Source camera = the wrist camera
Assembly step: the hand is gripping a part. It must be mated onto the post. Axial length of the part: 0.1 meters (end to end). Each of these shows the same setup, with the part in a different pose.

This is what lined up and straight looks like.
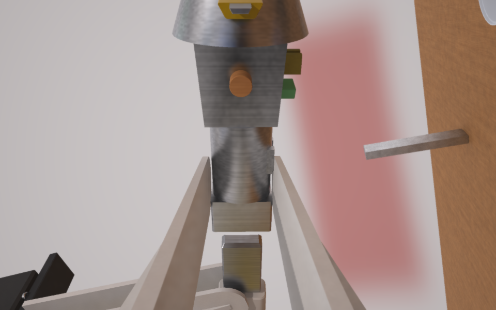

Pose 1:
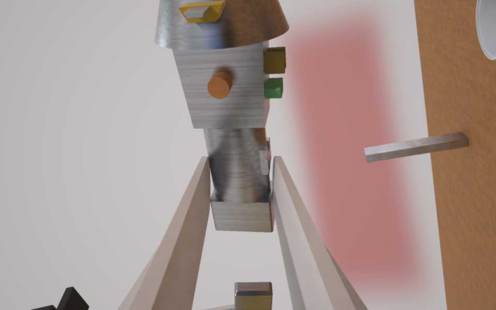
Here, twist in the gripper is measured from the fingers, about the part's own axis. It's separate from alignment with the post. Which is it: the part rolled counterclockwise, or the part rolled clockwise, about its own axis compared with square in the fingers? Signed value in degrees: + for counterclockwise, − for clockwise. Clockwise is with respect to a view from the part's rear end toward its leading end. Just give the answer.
-10
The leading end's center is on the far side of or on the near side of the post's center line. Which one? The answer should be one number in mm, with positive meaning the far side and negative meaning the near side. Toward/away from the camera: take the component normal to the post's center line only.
+4.3
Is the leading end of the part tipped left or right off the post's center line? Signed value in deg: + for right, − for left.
+6
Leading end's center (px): (246, 220)
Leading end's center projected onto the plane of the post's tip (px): (246, 279)
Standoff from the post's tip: 38.0 mm

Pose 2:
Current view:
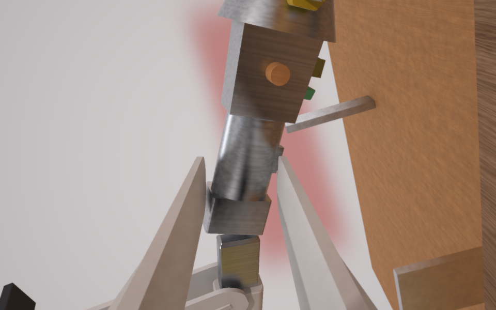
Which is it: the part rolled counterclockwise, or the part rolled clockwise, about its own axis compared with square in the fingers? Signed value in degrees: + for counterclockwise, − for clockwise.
+15
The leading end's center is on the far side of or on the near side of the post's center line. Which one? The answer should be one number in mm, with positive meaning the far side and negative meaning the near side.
+0.4
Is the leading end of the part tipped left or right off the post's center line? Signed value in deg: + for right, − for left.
-12
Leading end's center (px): (231, 225)
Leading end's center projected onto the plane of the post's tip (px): (231, 235)
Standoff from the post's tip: 6.3 mm

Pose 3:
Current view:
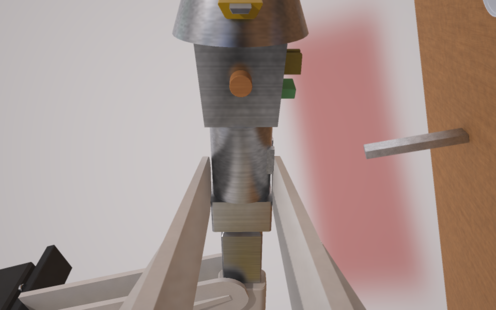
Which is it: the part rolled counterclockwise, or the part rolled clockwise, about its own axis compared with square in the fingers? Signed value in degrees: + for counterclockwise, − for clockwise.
0
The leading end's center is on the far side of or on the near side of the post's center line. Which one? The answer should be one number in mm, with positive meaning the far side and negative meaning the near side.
-0.2
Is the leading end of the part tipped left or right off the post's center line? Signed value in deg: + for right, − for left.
0
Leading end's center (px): (241, 220)
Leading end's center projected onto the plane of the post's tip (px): (241, 227)
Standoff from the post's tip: 4.2 mm

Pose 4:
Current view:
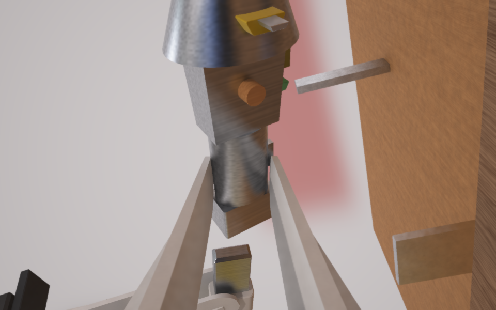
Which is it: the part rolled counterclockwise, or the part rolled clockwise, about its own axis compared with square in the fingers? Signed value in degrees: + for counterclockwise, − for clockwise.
+31
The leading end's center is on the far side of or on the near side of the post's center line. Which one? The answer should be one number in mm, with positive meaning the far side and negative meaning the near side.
+2.6
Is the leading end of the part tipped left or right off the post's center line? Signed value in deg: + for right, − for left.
+4
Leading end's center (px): (243, 216)
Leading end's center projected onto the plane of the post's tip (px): (242, 247)
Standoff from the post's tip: 22.6 mm

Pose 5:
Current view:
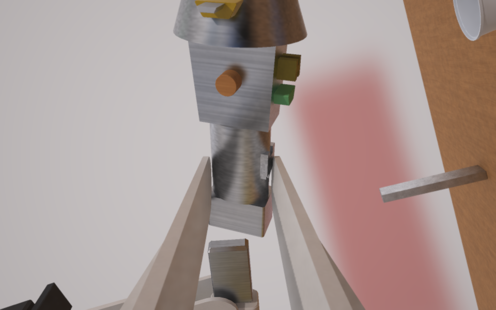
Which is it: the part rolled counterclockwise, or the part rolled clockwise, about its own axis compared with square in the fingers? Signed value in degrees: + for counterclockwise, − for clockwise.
-19
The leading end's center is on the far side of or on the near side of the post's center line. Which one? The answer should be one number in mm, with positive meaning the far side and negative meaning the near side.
-0.8
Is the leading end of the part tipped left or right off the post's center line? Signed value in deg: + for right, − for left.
-3
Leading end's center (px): (240, 220)
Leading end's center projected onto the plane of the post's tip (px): (242, 242)
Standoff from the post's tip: 11.6 mm

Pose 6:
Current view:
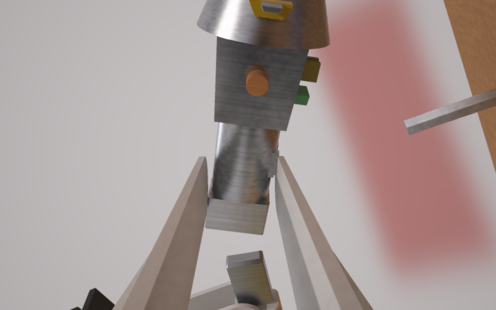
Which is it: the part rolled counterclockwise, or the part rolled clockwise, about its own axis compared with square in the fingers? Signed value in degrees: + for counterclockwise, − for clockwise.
-3
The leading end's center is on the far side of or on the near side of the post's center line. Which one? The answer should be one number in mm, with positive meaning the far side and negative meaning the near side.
-4.6
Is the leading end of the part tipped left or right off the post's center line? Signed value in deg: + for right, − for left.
-19
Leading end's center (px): (235, 220)
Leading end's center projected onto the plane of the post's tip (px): (247, 263)
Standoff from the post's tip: 27.0 mm

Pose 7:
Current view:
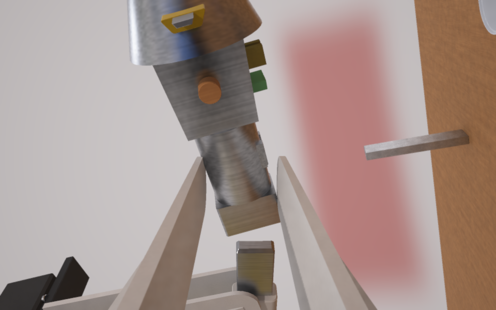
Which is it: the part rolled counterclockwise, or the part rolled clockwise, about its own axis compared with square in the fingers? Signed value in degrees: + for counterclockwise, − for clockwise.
+7
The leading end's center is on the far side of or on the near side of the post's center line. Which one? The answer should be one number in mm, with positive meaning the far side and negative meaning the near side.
-4.1
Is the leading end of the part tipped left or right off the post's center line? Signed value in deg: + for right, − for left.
+14
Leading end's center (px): (252, 218)
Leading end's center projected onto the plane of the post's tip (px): (252, 251)
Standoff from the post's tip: 20.1 mm
